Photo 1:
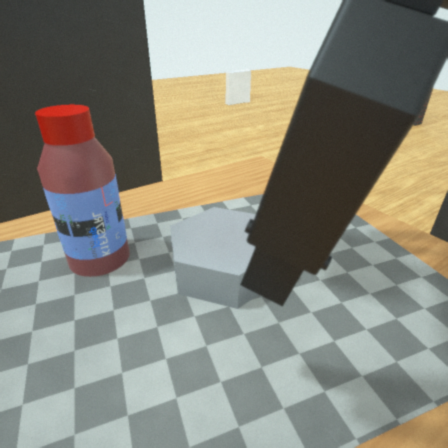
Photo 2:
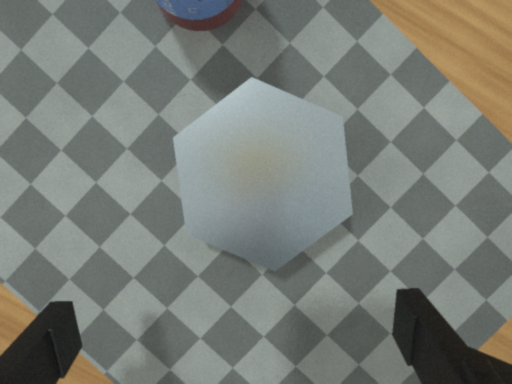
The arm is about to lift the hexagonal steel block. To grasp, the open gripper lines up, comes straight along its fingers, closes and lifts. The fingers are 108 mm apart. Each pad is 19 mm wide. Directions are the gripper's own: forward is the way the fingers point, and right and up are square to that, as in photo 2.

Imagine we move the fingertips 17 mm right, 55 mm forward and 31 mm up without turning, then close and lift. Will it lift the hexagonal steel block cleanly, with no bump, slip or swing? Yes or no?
Yes

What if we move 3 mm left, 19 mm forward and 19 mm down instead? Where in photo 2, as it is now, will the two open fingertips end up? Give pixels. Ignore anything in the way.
(99, 333) and (367, 324)

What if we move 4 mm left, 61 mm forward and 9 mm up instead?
(119, 226) and (342, 218)
